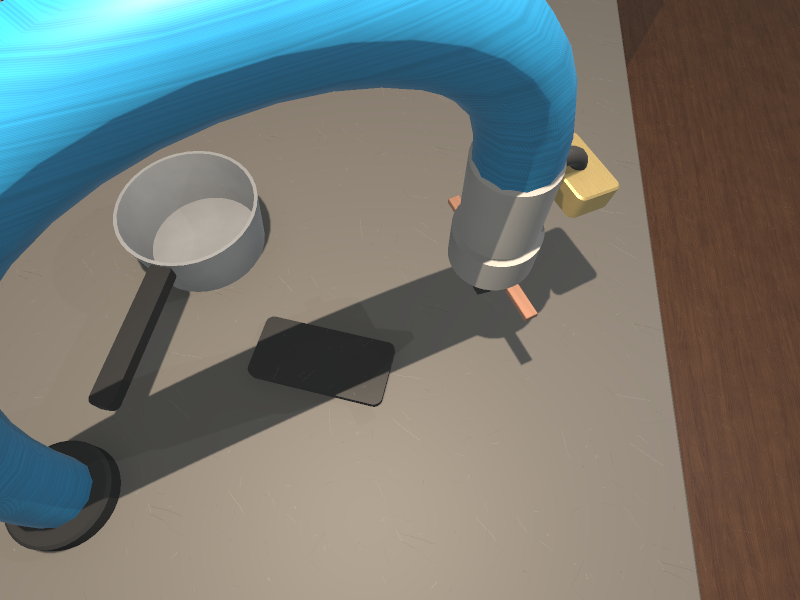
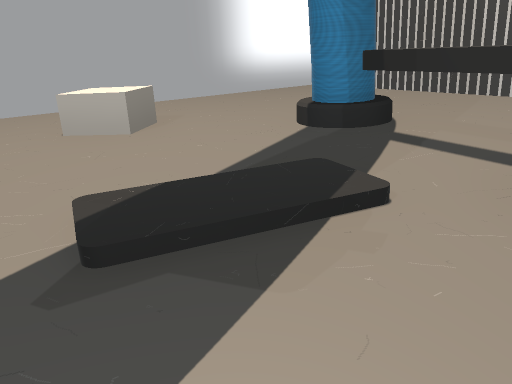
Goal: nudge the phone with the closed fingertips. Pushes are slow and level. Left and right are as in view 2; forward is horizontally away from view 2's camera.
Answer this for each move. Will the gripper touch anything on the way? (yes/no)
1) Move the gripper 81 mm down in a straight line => yes
